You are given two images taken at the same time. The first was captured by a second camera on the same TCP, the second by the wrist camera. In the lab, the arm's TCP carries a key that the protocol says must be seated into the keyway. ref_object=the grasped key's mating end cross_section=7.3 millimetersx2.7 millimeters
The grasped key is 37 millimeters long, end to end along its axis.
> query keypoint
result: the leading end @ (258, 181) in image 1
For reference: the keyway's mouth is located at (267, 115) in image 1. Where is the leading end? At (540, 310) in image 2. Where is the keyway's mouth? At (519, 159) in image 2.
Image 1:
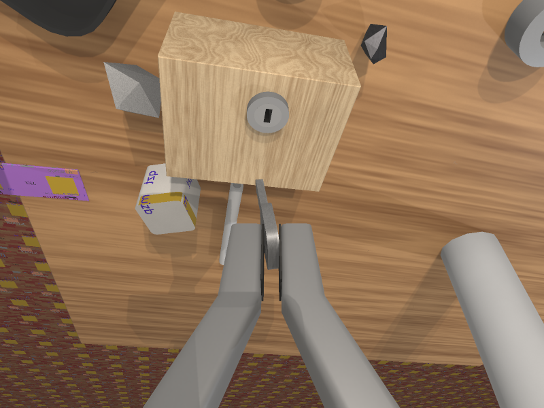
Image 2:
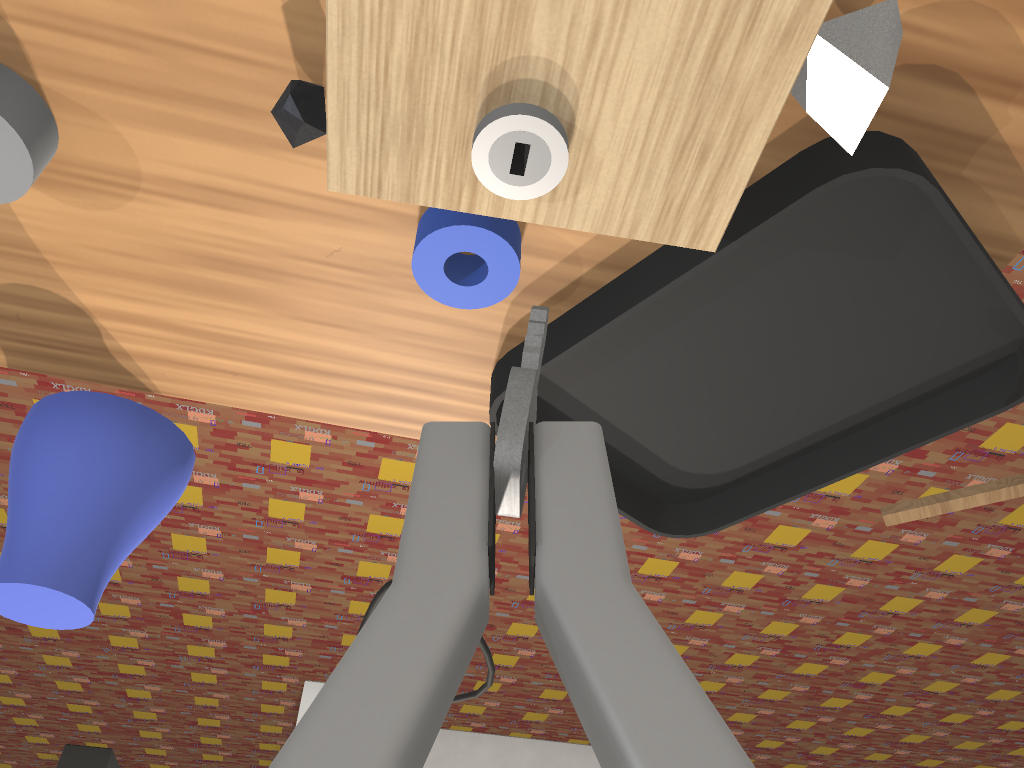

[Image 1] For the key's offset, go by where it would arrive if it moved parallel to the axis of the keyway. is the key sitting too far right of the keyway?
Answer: no
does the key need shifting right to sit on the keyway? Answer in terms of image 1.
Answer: yes
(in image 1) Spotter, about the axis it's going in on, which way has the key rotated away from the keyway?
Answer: Counterclockwise
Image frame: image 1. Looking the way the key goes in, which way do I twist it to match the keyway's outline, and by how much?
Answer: Clockwise, 10°
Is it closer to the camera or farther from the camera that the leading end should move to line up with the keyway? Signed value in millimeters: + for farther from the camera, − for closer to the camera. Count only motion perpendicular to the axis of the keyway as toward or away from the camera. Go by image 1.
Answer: +1
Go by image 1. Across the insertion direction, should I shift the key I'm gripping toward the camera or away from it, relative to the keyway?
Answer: I should shift it away from the camera.
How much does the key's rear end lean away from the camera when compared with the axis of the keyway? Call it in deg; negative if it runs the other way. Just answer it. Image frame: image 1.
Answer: -3
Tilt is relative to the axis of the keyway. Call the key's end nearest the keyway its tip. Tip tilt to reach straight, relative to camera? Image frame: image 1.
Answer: 3° toward the camera.
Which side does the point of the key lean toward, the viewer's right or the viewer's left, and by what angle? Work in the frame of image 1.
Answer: The viewer's left, 7°
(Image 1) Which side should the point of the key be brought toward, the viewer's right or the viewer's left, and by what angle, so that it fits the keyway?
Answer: The viewer's right, 7°
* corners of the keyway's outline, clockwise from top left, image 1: (265, 108), (272, 109), (269, 122), (263, 122)
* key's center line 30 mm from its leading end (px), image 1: (270, 241)
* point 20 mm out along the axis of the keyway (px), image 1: (268, 142)
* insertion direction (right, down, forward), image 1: [-0.03, -0.76, 0.65]
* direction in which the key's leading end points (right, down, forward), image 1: [-0.15, -0.72, 0.68]
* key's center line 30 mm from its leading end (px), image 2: (514, 454)
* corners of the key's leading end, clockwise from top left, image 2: (533, 305), (548, 307), (548, 316), (532, 314)
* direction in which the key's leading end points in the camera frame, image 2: [0.15, -0.77, 0.62]
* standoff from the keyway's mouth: 45 mm
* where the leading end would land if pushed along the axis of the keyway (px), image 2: (541, 163)
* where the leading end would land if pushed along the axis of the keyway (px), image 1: (258, 114)
